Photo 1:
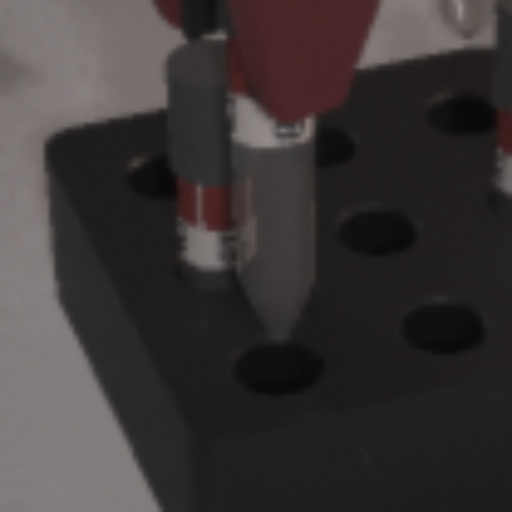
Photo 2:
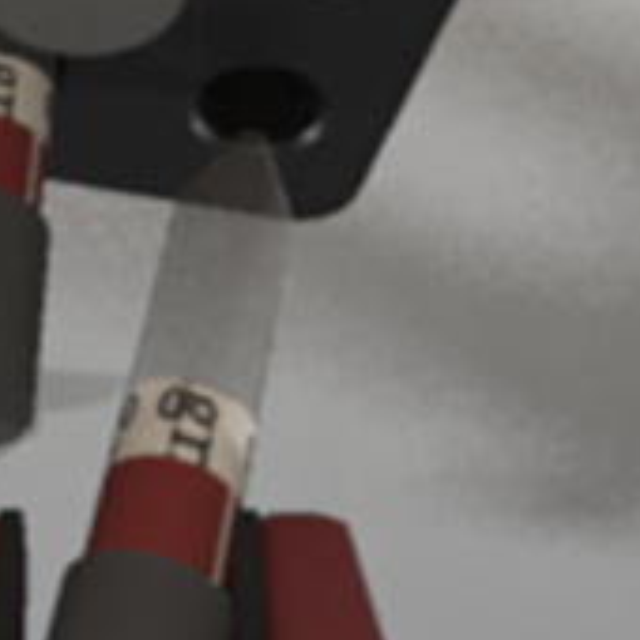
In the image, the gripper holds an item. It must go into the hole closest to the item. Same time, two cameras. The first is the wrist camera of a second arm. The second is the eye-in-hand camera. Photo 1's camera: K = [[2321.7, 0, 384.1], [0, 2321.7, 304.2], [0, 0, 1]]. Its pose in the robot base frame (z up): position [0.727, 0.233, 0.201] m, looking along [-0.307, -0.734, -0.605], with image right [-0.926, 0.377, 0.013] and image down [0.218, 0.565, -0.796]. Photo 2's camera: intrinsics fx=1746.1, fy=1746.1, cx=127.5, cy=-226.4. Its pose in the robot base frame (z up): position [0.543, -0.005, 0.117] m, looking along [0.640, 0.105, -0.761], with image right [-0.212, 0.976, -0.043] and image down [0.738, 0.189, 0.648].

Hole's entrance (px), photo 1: (277, 364)
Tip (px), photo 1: (279, 337)
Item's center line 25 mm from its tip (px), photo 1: (271, 144)
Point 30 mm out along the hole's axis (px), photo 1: (273, 158)
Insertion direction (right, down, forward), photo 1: [-0.01, 0.80, 0.61]
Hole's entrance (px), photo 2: (258, 111)
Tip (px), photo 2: (251, 140)
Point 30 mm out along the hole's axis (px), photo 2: (264, 454)
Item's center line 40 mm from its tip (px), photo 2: (146, 607)
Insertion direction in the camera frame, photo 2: [0.04, -0.65, 0.76]
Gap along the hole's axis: 3.5 mm
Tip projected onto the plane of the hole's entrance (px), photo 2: (251, 106)
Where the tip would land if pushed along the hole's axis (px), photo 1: (279, 359)
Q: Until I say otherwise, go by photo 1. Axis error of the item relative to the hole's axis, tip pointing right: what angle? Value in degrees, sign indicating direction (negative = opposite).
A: 1
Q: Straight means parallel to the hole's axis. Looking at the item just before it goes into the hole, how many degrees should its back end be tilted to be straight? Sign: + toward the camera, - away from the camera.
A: +11°
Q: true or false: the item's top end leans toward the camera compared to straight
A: false
